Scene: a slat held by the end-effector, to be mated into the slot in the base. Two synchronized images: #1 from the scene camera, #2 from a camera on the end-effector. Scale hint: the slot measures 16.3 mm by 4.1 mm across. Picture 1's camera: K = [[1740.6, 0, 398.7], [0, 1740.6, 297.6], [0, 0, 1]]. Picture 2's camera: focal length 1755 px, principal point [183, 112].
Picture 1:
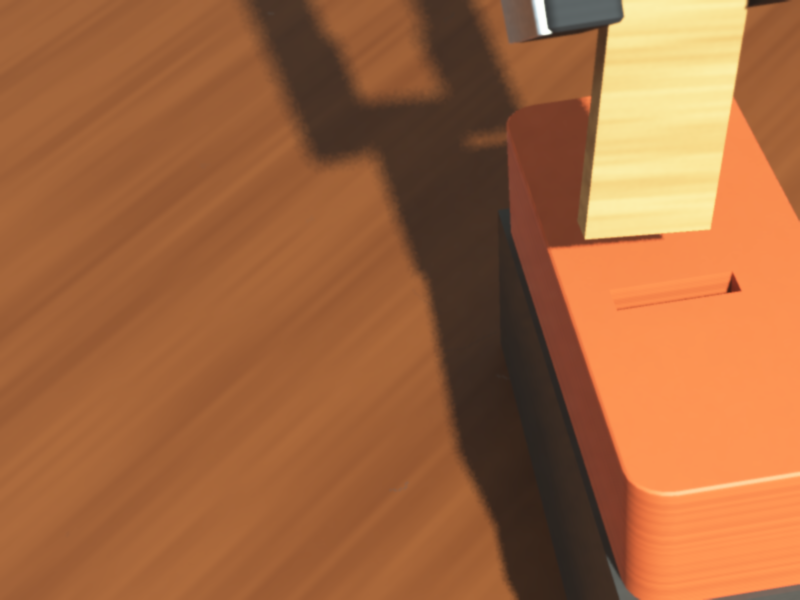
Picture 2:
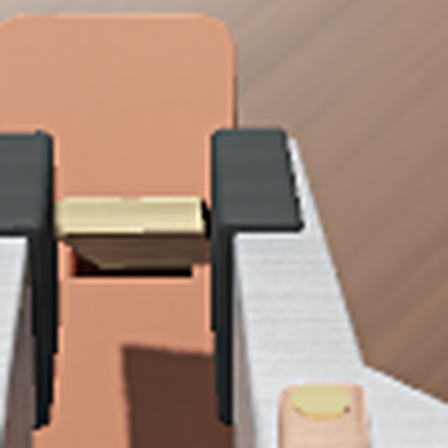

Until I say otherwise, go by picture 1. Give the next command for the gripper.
Swing the slat's tail end 5° to the left and 3° nearer to the camera, pivoting on its tip. Move the slat 4.2 mm to the right and 1.4 mm further from the camera. Then guide it straight in.
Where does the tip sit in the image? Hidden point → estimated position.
[643, 226]
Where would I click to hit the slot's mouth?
[675, 290]
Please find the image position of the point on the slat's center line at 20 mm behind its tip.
[662, 87]
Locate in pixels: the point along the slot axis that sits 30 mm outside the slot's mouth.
[682, 95]
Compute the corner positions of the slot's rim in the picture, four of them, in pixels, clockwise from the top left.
[609, 290], [732, 271], [741, 291], [617, 310]
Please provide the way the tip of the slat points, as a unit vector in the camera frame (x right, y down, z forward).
[-0.02, 0.78, 0.62]
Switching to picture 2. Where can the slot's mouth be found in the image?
[131, 263]
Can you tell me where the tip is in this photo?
[164, 251]
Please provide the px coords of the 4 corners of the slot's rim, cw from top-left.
[70, 247], [192, 248], [192, 278], [70, 278]
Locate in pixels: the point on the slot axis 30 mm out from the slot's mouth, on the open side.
[127, 234]
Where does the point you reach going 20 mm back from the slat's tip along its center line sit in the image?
[147, 235]
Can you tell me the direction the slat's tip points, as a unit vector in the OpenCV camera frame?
[0.09, 0.17, 0.98]
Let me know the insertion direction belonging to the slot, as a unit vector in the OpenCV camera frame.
[-0.01, 0.20, 0.98]
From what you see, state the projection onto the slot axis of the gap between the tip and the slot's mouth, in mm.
11.4
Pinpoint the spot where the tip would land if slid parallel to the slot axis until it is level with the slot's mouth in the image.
[164, 261]
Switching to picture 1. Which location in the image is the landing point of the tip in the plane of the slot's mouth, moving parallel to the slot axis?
[642, 296]
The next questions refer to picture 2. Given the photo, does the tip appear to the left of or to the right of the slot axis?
right
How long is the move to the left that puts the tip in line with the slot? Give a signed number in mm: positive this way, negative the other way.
4.4
